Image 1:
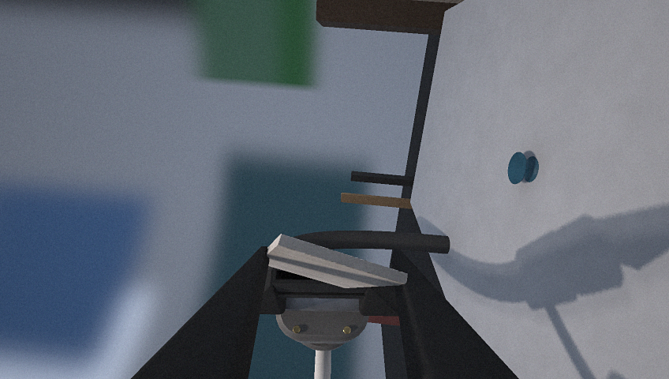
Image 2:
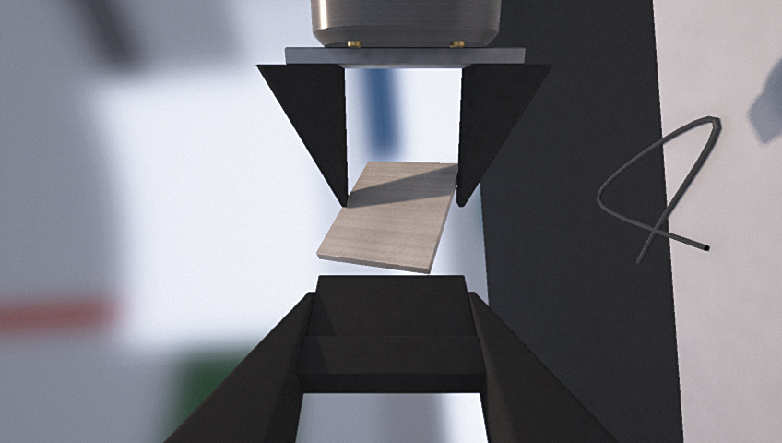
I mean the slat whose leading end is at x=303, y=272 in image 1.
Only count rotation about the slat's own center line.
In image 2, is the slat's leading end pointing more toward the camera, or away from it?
Toward
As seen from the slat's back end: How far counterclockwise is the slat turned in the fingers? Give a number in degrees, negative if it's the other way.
-13
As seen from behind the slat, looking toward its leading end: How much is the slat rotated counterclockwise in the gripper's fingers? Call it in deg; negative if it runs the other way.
-13
